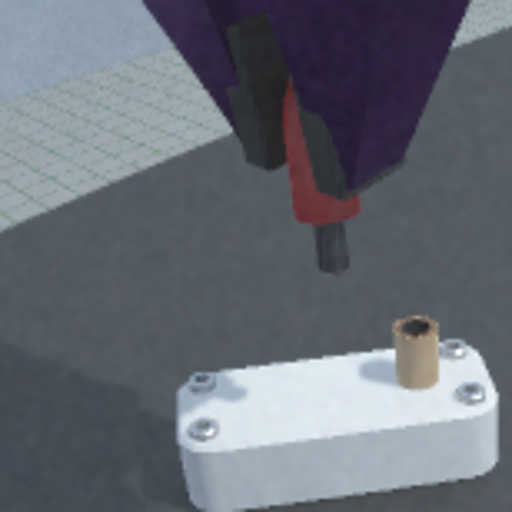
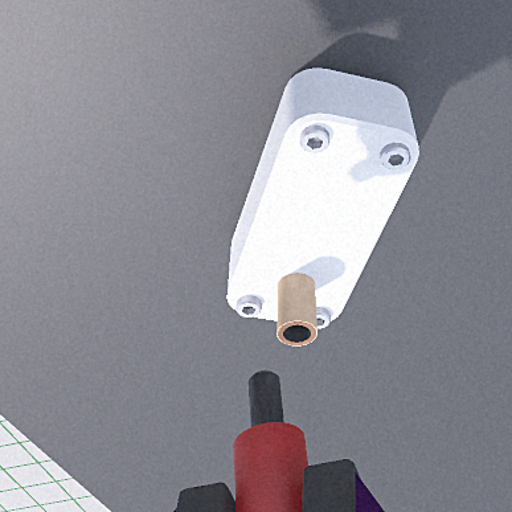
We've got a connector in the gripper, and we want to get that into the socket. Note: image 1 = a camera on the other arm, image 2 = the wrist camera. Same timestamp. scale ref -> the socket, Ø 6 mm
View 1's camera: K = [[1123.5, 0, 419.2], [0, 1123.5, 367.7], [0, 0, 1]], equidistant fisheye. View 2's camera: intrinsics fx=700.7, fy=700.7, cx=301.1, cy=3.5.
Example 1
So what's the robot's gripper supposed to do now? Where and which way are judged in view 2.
Tilt the connector's tail end 6 degrees left, pivoting on its leading end. Shift the connector 6.4 mm right and 18.1 mm away from the camera. Then push it straight in.
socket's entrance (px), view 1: (415, 327)
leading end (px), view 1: (334, 270)
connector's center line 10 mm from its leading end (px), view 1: (328, 218)
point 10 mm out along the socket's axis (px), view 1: (413, 282)
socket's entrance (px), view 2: (297, 333)
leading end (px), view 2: (263, 376)
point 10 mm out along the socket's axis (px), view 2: (297, 379)
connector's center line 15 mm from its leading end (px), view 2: (271, 469)
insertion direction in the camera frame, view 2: [-0.02, -0.51, 0.86]
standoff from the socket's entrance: 20.4 mm
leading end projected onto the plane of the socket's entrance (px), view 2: (266, 277)
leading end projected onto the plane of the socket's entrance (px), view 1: (343, 367)
